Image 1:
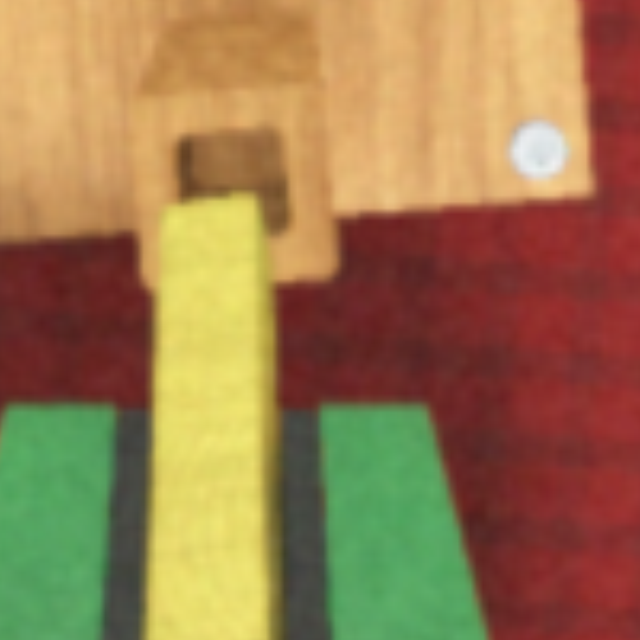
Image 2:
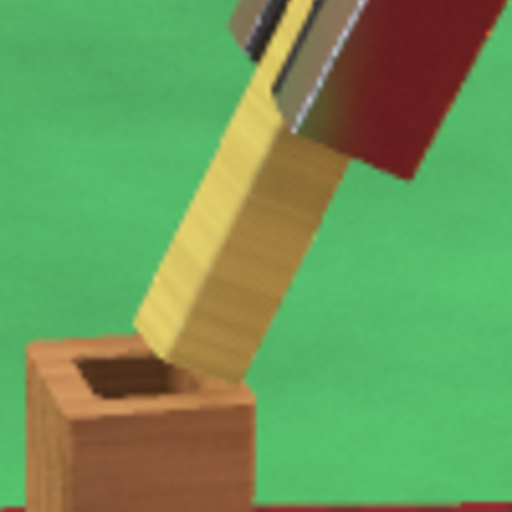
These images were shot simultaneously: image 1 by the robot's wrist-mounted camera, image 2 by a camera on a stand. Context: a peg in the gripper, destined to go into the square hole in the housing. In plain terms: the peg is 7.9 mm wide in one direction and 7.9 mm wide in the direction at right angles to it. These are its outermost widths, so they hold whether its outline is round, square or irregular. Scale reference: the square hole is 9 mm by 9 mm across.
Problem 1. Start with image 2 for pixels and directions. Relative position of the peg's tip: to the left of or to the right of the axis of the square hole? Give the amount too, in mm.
4 mm right
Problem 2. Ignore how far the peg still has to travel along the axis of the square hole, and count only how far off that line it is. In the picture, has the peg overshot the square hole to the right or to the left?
It has overshot to the right.
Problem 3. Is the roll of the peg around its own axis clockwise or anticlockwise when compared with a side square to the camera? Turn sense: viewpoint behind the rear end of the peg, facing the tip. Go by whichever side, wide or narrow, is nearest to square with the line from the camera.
Anticlockwise
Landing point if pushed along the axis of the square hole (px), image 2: (185, 376)
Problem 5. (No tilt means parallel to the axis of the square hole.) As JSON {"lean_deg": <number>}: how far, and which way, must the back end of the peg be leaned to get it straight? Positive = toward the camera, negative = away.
{"lean_deg": 6}
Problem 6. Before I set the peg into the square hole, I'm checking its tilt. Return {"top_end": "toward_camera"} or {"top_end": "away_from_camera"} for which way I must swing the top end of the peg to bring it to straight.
{"top_end": "toward_camera"}
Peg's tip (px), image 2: (186, 354)
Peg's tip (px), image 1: (216, 238)
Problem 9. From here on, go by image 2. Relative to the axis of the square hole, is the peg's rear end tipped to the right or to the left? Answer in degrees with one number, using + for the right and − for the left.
25
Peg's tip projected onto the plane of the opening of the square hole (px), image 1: (217, 232)
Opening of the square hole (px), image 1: (233, 187)
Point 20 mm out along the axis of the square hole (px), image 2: (141, 142)
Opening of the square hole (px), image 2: (139, 372)
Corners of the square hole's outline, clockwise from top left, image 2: (73, 355), (178, 347), (205, 389), (98, 397)
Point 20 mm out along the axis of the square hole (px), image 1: (225, 250)
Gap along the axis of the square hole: 2 mm
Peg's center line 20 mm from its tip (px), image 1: (216, 418)
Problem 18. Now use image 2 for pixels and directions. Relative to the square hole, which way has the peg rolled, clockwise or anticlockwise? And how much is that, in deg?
6° anticlockwise
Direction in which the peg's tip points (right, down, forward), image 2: [-0.42, 0.90, 0.10]
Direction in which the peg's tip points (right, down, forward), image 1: [-0.02, -0.49, 0.87]
